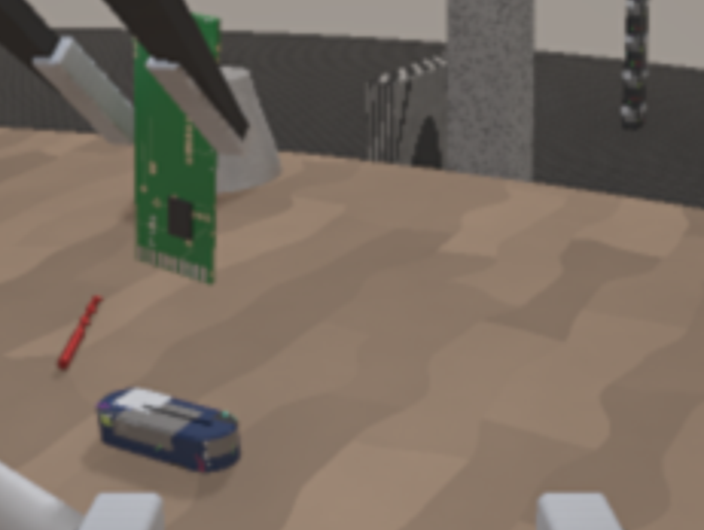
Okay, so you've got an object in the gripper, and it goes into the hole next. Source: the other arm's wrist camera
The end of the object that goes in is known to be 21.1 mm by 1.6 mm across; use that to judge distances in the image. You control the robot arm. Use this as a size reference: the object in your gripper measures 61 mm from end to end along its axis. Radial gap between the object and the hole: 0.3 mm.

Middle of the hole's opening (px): [176, 415]
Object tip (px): [174, 271]
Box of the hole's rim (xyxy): [139, 404, 214, 426]
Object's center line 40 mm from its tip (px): [175, 105]
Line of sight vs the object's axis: 62 degrees
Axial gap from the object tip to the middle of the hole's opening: 37.6 mm
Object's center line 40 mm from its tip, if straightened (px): [159, 98]
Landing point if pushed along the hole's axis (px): [189, 419]
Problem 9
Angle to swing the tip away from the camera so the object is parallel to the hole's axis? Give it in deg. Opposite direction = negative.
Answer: -8
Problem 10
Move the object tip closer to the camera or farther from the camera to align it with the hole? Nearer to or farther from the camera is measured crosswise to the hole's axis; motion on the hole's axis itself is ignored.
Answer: Farther
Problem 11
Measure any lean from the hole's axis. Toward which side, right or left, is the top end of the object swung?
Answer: right
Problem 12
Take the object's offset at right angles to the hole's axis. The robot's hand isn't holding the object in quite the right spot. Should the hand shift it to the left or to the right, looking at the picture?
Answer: It should shift it to the left.
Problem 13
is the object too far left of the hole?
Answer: no
